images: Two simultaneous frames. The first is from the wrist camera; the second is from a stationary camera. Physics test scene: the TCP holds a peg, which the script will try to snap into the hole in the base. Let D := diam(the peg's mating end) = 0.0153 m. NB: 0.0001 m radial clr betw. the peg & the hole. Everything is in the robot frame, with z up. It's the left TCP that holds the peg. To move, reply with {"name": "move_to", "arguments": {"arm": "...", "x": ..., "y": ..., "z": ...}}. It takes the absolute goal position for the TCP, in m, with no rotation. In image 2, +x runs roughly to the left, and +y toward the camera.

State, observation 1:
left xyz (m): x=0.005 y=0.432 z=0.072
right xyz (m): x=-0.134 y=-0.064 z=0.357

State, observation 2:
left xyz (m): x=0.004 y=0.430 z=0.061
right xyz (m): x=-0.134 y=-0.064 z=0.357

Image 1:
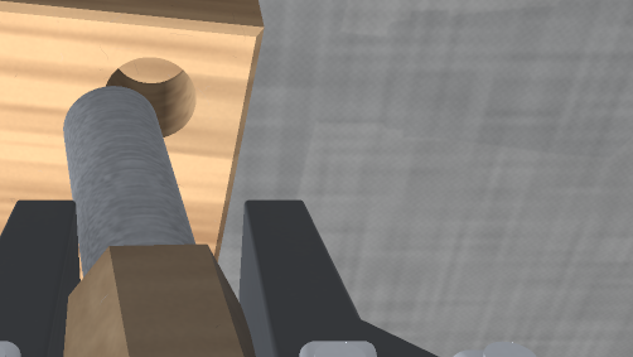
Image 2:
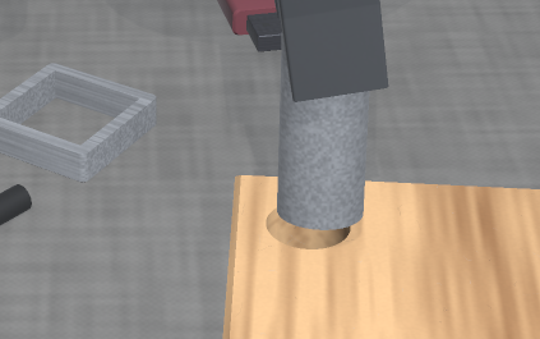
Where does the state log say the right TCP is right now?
x=-0.134 y=-0.064 z=0.357
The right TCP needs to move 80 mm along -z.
{"name": "move_to", "arguments": {"arm": "right", "x": -0.134, "y": -0.064, "z": 0.277}}
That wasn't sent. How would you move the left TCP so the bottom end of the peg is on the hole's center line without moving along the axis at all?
{"name": "move_to", "arguments": {"arm": "left", "x": 0.005, "y": 0.424, "z": 0.061}}
